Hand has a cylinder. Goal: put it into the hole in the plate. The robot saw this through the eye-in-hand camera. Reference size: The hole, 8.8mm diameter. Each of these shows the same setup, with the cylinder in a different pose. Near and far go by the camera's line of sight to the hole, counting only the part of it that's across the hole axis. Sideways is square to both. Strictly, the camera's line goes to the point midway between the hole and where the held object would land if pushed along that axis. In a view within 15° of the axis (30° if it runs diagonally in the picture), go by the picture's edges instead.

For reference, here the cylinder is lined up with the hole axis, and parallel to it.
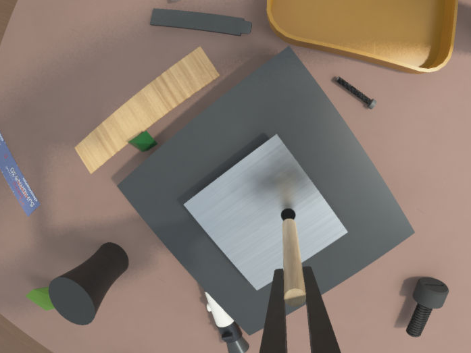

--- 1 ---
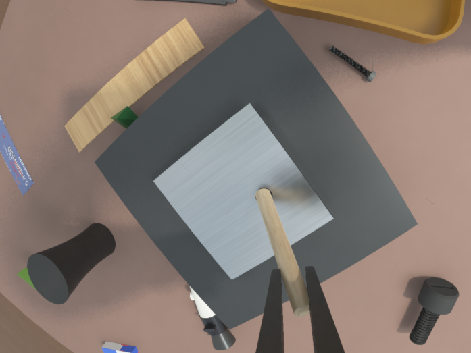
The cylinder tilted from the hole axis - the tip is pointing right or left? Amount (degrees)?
left, 27°

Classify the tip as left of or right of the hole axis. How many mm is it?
left, 1.0 mm

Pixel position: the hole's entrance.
x=264, y=196

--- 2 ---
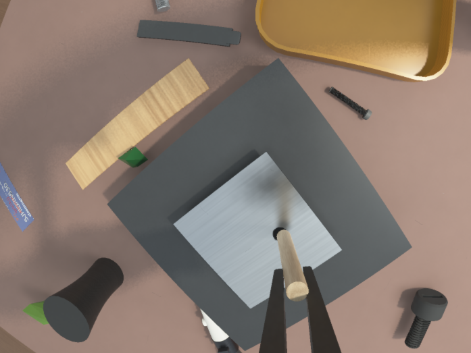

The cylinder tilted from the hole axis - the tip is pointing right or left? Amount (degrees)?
left, 3°

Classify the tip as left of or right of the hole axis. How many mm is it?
right, 2.1 mm

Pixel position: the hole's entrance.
x=280, y=234

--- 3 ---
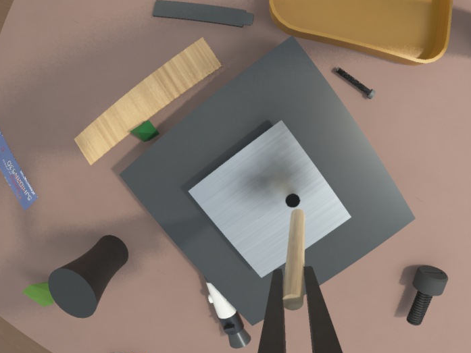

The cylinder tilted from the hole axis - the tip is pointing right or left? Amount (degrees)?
right, 8°

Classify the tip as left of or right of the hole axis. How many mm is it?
right, 0.6 mm

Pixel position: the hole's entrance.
x=292, y=200

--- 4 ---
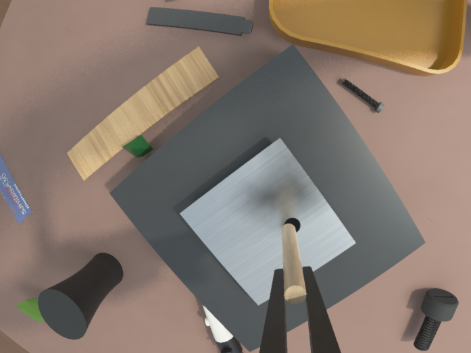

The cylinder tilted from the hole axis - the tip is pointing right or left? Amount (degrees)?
0°

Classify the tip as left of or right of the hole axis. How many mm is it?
left, 2.4 mm

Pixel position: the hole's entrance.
x=292, y=225

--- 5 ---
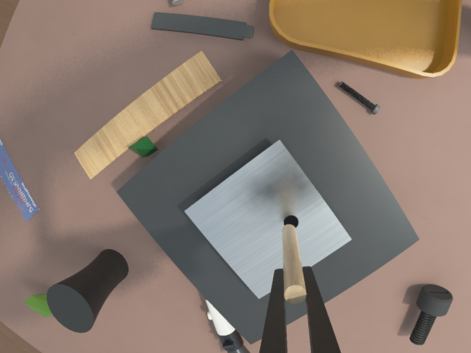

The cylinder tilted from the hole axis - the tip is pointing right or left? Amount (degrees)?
0°

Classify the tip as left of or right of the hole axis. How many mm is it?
left, 1.7 mm

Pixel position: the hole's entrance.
x=291, y=222

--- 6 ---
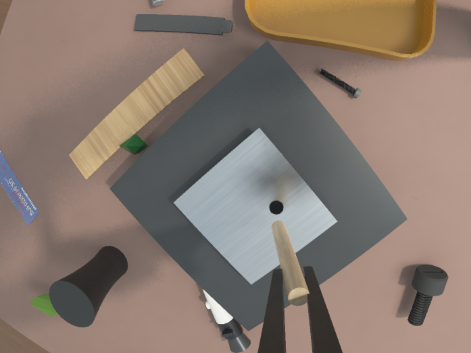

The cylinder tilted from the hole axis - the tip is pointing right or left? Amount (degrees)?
left, 6°

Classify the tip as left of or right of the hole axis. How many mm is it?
right, 1.2 mm

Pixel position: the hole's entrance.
x=276, y=207

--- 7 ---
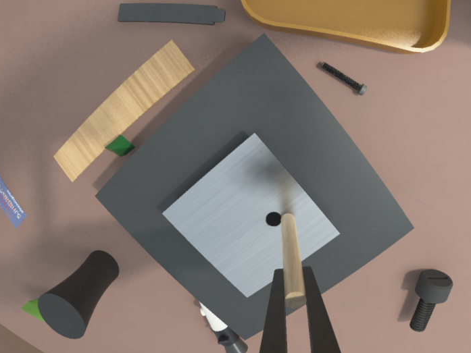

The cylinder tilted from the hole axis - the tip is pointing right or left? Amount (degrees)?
0°

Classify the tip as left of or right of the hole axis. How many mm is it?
right, 7.8 mm

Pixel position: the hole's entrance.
x=273, y=219
